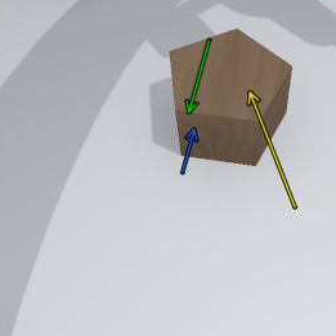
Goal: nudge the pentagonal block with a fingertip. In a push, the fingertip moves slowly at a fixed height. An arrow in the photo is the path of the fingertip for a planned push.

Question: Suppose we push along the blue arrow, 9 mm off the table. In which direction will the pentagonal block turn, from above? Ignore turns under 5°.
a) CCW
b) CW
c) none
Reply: b
